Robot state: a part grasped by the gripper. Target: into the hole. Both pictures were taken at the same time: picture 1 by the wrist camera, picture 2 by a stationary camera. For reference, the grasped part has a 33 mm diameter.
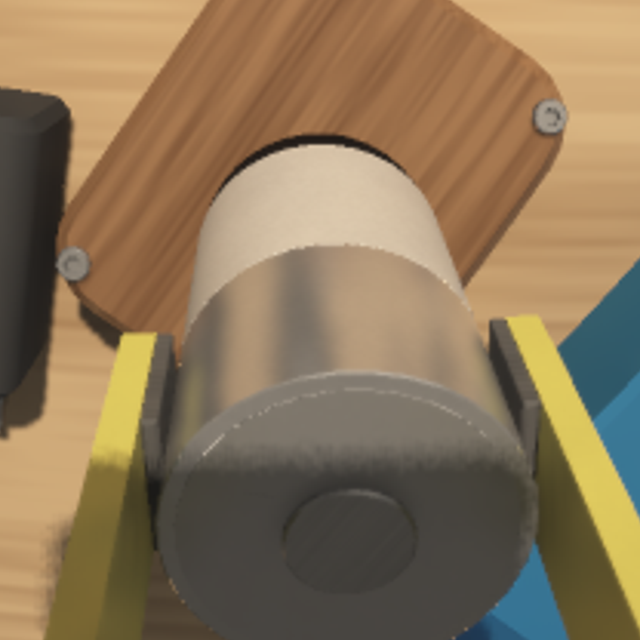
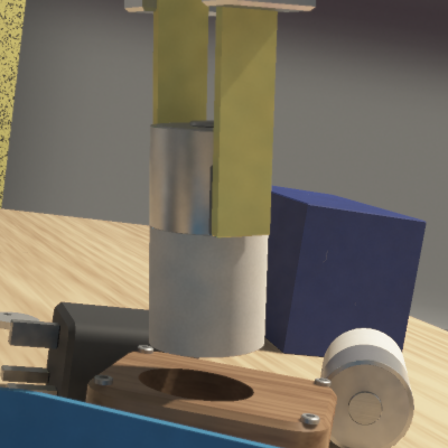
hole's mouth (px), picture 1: [318, 246]
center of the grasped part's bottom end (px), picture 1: [319, 260]
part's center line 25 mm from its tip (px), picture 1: [328, 346]
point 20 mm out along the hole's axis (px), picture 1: [323, 285]
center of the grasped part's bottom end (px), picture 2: [206, 342]
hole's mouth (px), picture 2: [196, 384]
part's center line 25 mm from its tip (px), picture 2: [208, 256]
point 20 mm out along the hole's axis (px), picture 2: [206, 316]
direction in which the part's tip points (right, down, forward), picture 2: [-0.04, 0.97, 0.23]
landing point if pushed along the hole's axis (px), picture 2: [200, 384]
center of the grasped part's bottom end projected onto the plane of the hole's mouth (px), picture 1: [316, 238]
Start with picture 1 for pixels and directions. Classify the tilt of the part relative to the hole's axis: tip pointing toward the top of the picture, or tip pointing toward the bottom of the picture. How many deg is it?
8° up
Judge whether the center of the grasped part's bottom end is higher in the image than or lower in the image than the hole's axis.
higher
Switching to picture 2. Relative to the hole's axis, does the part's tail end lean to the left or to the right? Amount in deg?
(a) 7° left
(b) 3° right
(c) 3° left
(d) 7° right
a
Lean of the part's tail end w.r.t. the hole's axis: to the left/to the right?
left
